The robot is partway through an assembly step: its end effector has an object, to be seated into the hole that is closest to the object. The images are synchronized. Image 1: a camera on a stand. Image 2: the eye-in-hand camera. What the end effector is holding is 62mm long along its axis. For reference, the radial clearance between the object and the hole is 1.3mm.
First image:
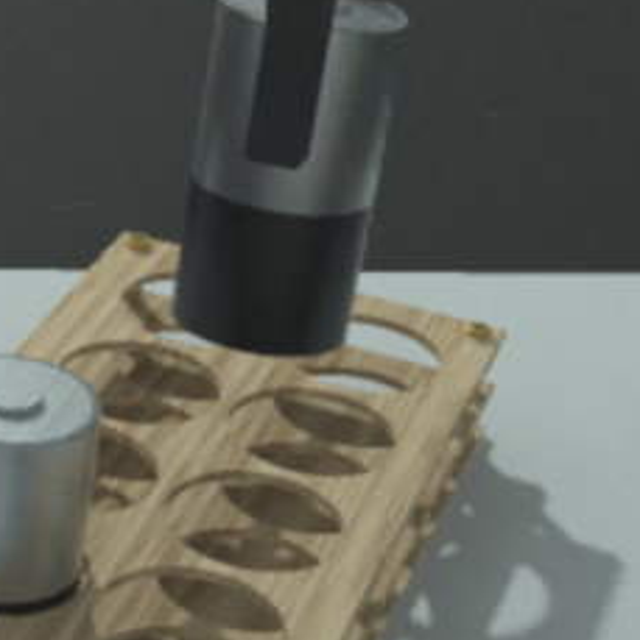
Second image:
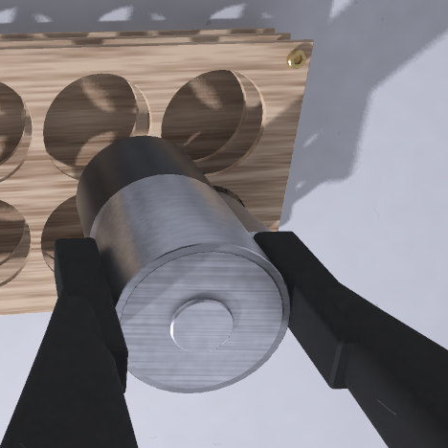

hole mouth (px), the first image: [255, 519]
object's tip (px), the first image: [258, 323]
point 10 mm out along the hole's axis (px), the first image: [262, 476]
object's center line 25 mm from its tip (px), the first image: [280, 197]
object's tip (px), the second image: [137, 195]
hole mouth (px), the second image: [98, 129]
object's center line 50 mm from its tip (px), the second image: [185, 292]
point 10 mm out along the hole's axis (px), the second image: [106, 139]
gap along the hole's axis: 42.5 mm
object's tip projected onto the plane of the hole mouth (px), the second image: [97, 146]
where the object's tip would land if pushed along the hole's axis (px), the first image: [228, 512]
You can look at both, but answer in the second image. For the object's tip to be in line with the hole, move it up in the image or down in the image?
up
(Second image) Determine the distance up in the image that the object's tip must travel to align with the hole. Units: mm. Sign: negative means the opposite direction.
5.5
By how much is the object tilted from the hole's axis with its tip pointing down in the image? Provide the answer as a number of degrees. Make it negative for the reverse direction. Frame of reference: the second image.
-1
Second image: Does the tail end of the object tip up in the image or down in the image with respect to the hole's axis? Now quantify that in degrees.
down, 1°
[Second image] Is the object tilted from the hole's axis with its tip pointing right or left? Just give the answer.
right
